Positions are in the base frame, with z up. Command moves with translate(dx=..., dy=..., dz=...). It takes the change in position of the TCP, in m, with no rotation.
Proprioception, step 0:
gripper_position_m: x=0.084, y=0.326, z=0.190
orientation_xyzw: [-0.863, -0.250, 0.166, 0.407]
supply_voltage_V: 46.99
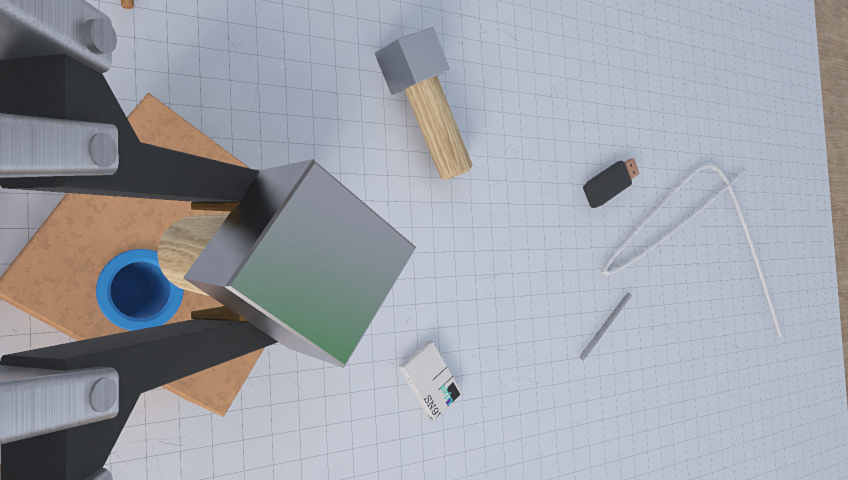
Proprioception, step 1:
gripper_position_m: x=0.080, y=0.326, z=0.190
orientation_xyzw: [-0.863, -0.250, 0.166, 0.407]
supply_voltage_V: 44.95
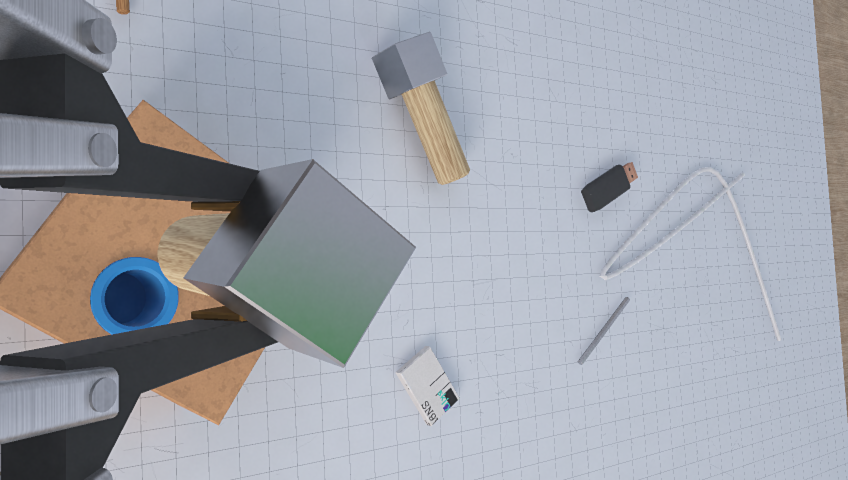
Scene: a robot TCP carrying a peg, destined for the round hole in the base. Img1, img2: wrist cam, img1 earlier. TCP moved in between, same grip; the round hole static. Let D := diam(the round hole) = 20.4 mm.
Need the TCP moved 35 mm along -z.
translate(dx=0.000, dy=0.000, dz=-0.035)

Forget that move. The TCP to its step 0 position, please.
translate(dx=0.004, dy=0.000, dz=0.000)
